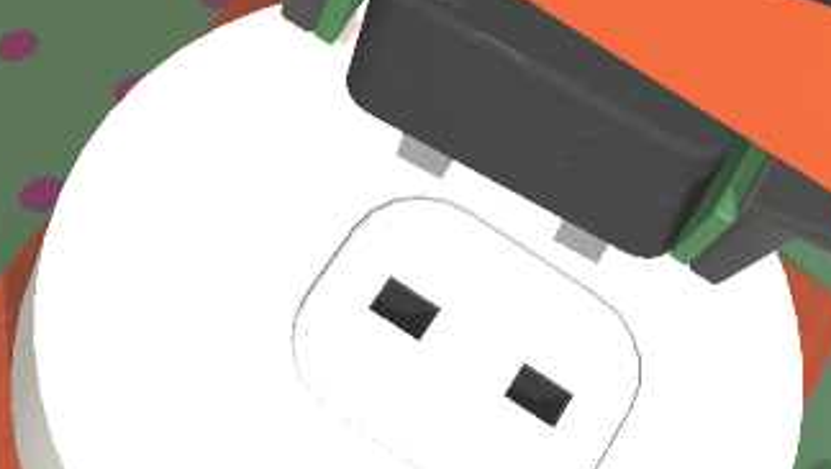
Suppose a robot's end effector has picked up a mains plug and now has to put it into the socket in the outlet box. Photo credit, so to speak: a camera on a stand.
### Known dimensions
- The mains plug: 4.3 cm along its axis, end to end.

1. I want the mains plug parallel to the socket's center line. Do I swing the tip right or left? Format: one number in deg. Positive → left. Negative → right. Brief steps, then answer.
Tip at x=503, y=200
30 mm back along its center line: x=557, y=70
If it were straight, that would be at x=581, y=89
The difference has a component of 24.6 px left
At about 8.54 px/mm, that's 24.6 / 8.54 = 2.9 mm
Its tail end leans asin(2.9 / 30) = 6° that way, so its tip points right
So: +6

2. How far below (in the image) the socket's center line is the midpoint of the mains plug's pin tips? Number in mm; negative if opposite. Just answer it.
-3.2

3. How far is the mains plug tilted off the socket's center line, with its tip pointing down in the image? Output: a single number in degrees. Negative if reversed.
+4

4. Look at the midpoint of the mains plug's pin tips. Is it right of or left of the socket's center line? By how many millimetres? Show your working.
Tip at x=503, y=200, socket at x=472, y=351
Gap along the axis ≈ 39.1 mm
Pushed straight in, it lands at x=418, y=320
Its miss has a component of 56.6 px left
Scale that way ≈ 7.18 px/mm
Offset = 56.6 / 7.18 = 7.9 mm
So: Left, 7.9 mm

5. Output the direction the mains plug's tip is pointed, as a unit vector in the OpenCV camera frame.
[-0.33, 0.55, 0.77]

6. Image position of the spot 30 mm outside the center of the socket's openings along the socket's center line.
x=539, y=264

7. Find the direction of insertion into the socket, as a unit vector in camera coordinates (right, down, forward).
[-0.42, 0.48, 0.77]
